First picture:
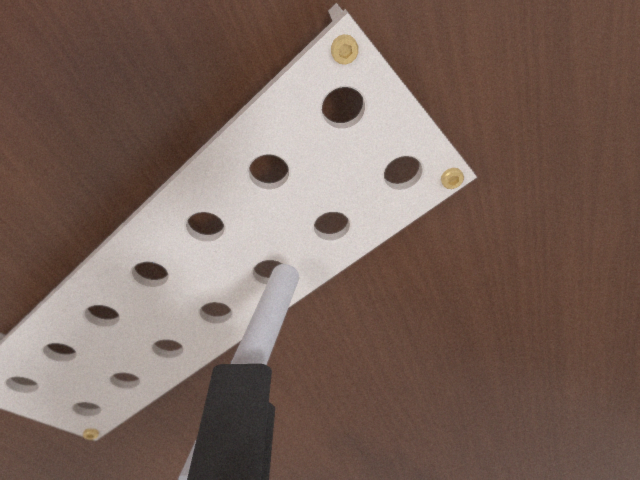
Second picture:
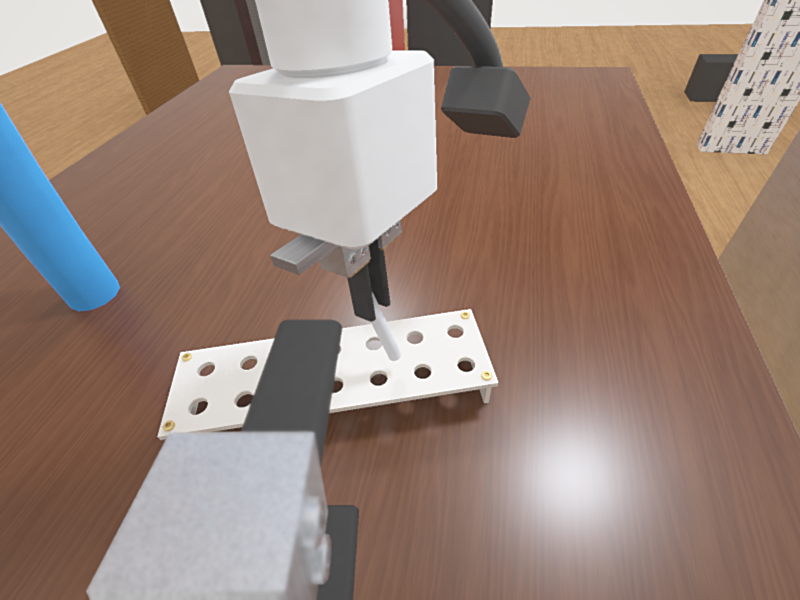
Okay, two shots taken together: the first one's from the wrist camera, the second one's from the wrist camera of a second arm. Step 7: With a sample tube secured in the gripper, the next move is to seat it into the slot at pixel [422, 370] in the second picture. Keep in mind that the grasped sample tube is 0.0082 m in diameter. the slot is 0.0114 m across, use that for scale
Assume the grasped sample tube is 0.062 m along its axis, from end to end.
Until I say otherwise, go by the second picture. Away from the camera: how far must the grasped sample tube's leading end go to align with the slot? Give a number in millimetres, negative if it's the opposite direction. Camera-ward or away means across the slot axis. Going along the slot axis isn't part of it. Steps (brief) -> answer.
The second picture: tip at (395, 356), slot at (422, 370)
The first picture: tip at (286, 273), slot at (332, 227)
Let g be the gap along the axis, d the offset away from the second picture's camera, and s the offset to the right in the second picture
s ≈ -16.0 mm
In the second picture it looks 8.7 mm out along the axis: 0.57 g + 0.82 d + 0.04 s = 8.7
In the first picture it looks 11.0 mm out along the axis: 0.62 g - 0.7 d - 0.34 s = 11.0
Solving: g = 12.2 mm, d = 2.9 mm
Answer: -2.9
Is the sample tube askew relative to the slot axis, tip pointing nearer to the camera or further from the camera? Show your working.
Tip at (395, 356)
30 mm back along its center line: (377, 319)
If it were straight, that would be at (392, 324)
The difference has a component of 6.9 px further from the camera
At about 1.34 px/mm, that's 6.9 / 1.34 = 5.1 mm
Its rear end leans asin(5.1 / 30) = 10° that way, so its tip points nearer to the camera
Answer: Nearer
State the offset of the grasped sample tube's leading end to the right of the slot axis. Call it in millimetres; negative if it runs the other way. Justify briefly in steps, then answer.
Tip at (395, 356), slot at (422, 370)
Gap along the axis ≈ 12.2 mm
Pushed straight in, it lands at (396, 368)
Its miss has a component of 25.7 px to the left
Scale that way ≈ 1.61 px/mm
Offset = 25.7 / 1.61 = 16.0 mm
Answer: -16.0
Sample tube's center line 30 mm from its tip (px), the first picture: (252, 355)
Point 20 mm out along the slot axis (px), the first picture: (339, 271)
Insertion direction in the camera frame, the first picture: [-0.09, -0.63, 0.77]
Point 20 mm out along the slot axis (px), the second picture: (422, 351)
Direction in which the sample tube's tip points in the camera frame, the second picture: [0.34, 0.77, 0.55]
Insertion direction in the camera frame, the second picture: [0.06, 0.70, 0.71]
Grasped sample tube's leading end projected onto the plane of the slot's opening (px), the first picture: (285, 246)
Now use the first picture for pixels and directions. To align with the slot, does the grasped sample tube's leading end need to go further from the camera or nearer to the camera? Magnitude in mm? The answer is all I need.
Nearer, 5.7 mm
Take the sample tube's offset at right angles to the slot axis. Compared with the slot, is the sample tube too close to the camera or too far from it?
Too far
